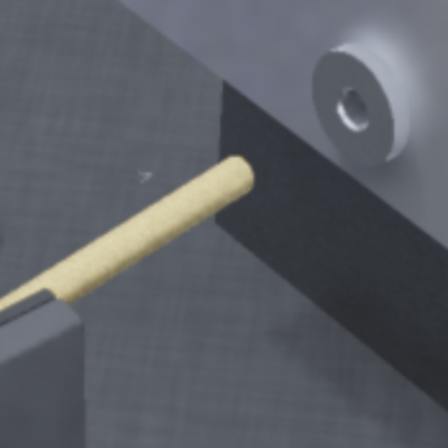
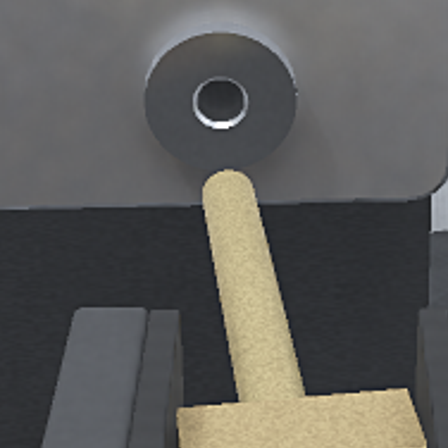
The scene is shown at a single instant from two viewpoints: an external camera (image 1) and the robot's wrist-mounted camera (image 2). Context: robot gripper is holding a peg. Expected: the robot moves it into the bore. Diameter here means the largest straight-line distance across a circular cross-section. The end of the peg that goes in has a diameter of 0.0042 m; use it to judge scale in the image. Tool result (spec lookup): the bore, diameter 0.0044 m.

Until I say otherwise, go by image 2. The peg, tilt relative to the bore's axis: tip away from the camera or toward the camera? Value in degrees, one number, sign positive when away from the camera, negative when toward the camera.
1.4
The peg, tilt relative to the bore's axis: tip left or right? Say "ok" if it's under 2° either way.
left
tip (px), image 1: (241, 172)
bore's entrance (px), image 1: (352, 109)
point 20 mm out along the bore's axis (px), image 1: (220, 179)
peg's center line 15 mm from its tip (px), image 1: (146, 232)
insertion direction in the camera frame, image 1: [0.78, -0.48, 0.39]
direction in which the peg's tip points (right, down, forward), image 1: [0.72, -0.53, 0.46]
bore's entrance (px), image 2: (220, 102)
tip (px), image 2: (227, 192)
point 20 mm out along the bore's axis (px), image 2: (218, 207)
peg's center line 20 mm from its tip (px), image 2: (255, 321)
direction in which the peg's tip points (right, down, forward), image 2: [-0.14, -0.35, 0.93]
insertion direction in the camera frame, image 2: [-0.04, -0.37, 0.93]
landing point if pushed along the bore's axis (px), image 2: (228, 102)
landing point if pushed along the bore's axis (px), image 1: (356, 112)
